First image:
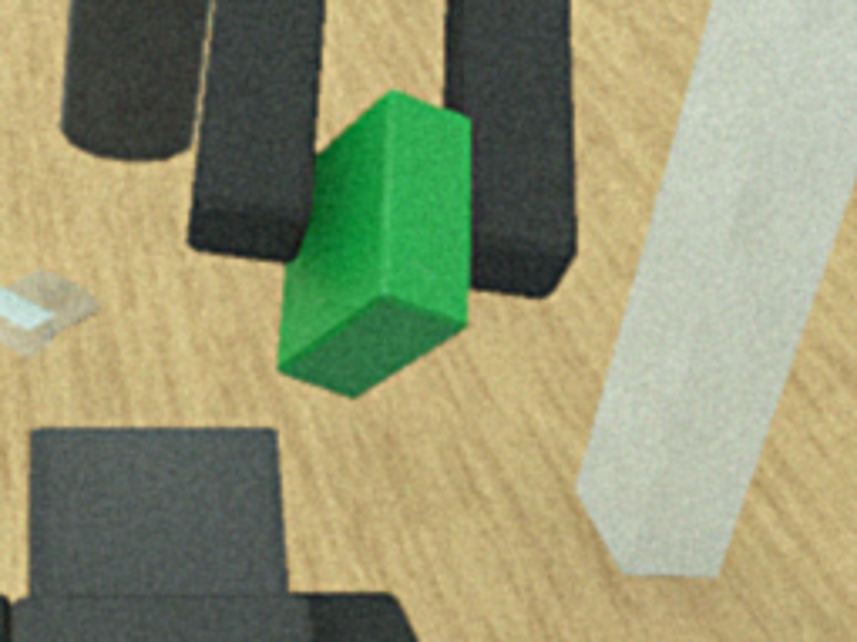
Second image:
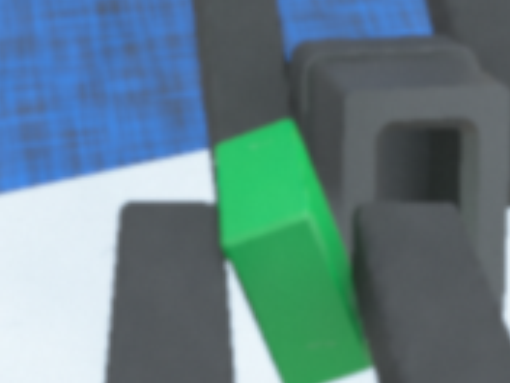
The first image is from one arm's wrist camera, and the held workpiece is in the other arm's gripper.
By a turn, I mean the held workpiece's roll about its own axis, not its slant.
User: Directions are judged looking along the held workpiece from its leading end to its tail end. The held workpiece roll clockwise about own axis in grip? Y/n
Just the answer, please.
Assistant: yes
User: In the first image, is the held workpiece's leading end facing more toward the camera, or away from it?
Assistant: toward
